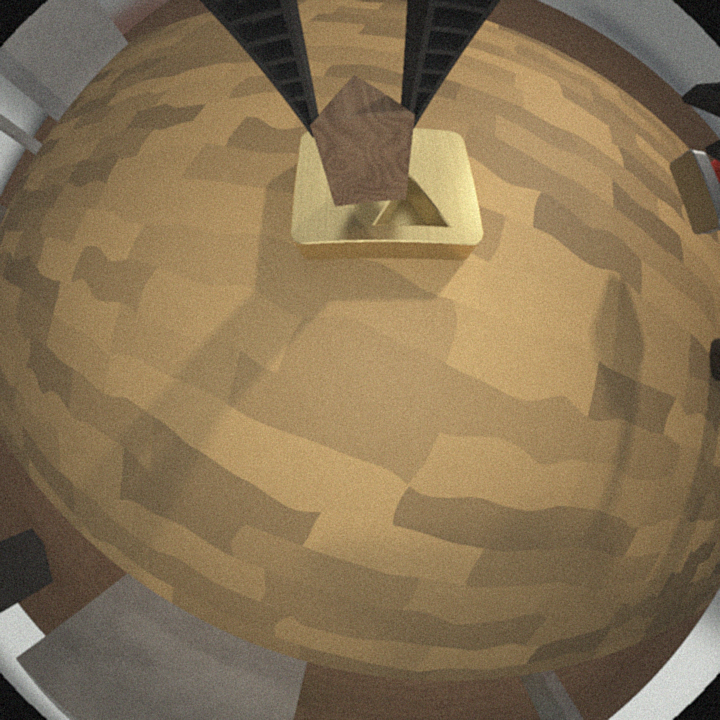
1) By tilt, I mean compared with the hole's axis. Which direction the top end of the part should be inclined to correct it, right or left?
It should be inclined to the right.

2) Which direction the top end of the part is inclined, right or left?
It is inclined to the left.

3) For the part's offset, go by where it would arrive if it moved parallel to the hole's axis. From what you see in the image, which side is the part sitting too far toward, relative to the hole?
The left

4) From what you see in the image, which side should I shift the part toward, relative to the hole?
The right

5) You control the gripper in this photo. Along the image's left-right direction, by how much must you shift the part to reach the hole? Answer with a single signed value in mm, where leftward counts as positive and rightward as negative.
-27 mm

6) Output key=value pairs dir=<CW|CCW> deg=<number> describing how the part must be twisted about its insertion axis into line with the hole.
dir=CW deg=5

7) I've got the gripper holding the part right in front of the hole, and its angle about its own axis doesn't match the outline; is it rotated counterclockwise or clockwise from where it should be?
It's rotated 5° counterclockwise from where it should be.
